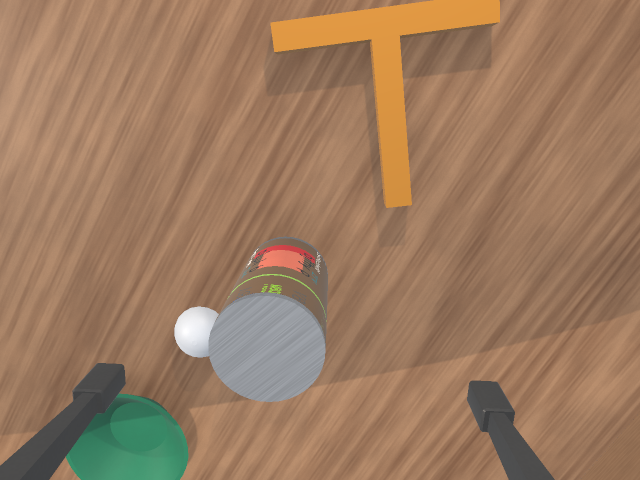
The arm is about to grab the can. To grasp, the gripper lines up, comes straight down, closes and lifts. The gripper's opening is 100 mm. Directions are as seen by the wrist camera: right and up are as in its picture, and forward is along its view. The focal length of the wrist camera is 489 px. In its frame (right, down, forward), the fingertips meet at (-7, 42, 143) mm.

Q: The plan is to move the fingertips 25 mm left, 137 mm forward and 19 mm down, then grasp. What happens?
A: It's held firmly, and lifts cleanly.

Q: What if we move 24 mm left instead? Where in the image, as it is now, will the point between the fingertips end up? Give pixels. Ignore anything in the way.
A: (212, 382)

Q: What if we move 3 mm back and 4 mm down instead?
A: (295, 399)
